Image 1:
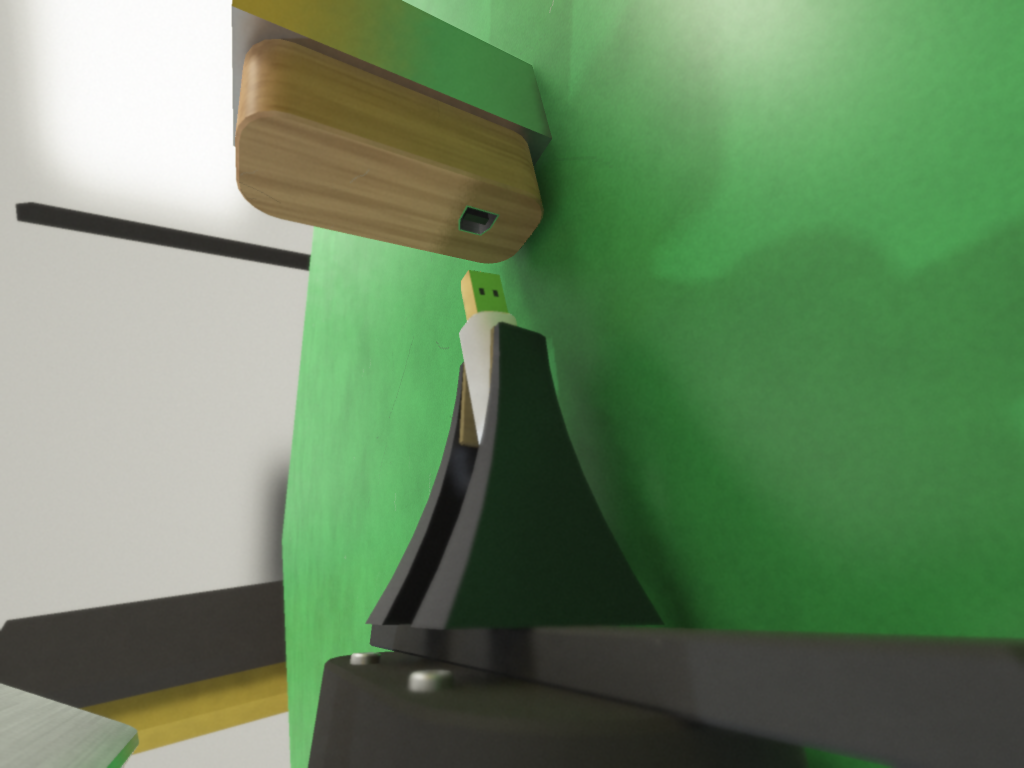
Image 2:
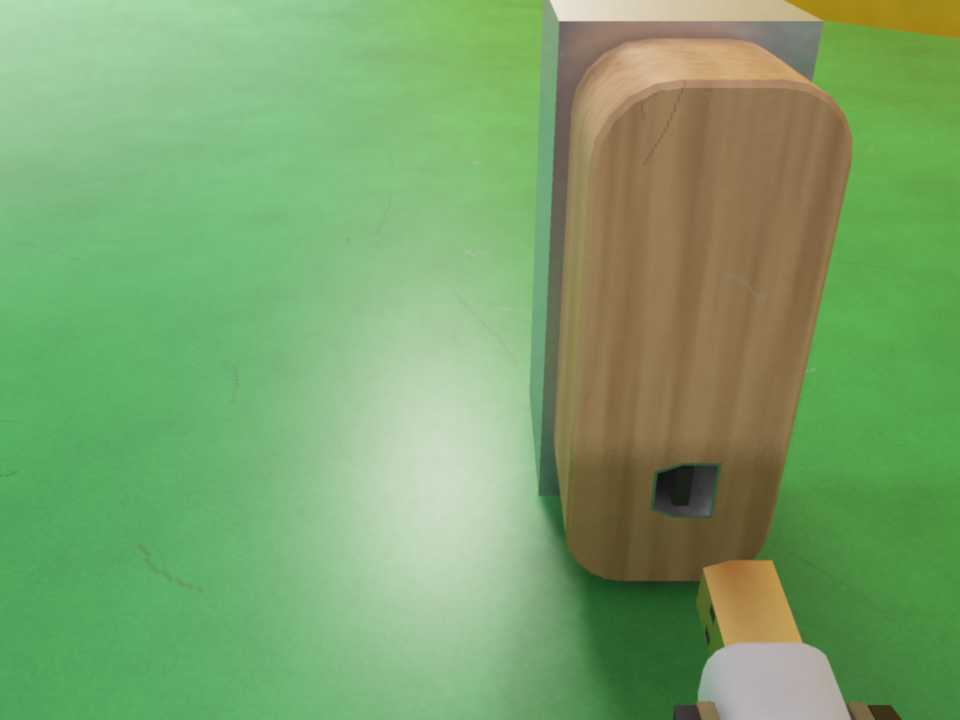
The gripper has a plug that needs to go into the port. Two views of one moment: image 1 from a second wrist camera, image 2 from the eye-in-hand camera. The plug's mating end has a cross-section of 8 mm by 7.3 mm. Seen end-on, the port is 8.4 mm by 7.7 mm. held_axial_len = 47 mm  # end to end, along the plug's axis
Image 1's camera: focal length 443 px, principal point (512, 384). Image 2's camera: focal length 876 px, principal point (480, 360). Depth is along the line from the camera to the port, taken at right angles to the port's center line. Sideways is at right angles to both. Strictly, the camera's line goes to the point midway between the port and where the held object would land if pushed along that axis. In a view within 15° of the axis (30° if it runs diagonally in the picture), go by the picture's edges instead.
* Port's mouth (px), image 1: (476, 221)
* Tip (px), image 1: (477, 280)
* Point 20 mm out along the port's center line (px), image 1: (487, 286)
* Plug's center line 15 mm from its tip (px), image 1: (489, 336)
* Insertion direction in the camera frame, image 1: [-0.16, -0.91, 0.38]
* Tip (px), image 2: (731, 584)
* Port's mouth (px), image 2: (684, 490)
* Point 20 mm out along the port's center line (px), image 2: (720, 604)
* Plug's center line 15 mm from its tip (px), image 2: (768, 703)
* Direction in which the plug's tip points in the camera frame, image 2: [0.00, -0.55, 0.83]
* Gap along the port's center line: 19.8 mm
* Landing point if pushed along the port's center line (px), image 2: (694, 473)
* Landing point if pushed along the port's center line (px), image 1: (467, 216)

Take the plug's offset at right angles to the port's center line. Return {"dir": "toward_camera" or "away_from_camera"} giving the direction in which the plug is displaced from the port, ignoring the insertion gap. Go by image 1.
{"dir": "toward_camera"}

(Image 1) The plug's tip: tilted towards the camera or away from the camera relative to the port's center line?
Towards

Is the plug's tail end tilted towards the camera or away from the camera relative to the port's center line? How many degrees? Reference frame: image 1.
Away, 2°

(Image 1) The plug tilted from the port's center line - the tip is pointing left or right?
Left

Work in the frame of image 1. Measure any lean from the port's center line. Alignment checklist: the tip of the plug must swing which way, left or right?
right
